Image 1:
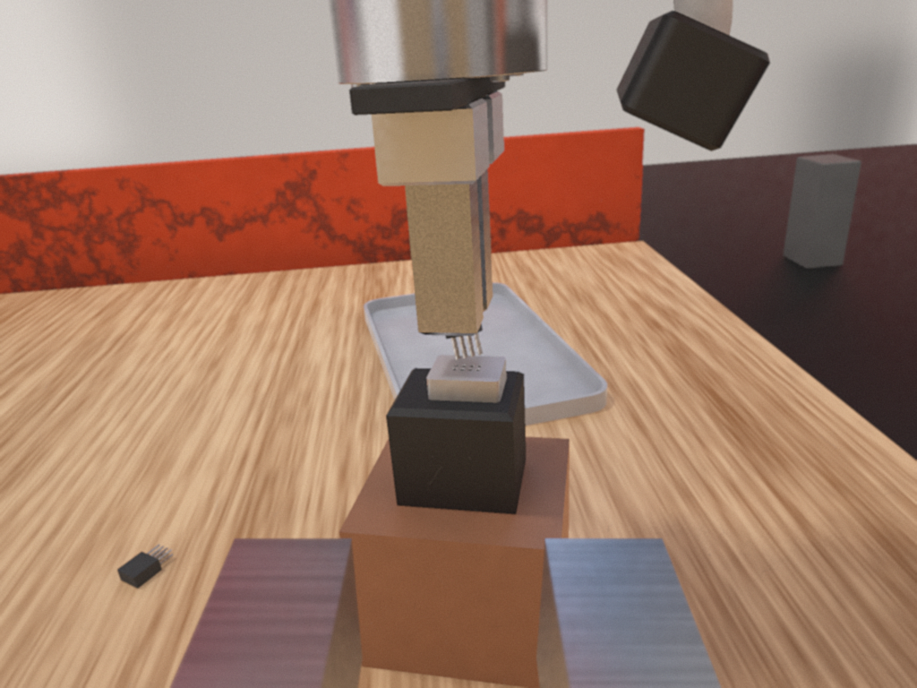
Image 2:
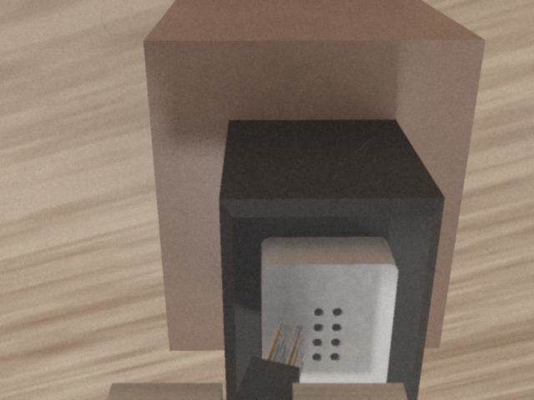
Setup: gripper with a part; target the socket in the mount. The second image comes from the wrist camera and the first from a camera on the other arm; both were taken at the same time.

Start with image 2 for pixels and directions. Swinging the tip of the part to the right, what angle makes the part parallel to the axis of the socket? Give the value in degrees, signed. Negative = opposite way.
-19
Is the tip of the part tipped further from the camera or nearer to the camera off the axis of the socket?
Nearer
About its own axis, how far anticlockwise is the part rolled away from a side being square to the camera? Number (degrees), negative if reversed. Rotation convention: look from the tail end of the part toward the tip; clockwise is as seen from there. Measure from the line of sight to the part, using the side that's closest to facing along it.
12
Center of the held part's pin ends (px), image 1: (469,356)
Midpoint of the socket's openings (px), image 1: (467,367)
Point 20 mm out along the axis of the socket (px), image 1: (463,309)
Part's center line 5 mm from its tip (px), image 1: (466,341)
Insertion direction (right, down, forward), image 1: [0.06, 0.91, 0.41]
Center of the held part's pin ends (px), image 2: (291,343)
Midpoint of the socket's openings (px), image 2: (326,335)
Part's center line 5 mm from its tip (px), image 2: (281,373)
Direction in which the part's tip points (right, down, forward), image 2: [0.29, -0.60, 0.74]
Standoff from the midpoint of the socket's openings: 1.6 mm
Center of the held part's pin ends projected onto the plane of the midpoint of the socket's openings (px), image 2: (291,336)
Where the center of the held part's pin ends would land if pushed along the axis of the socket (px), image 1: (469,361)
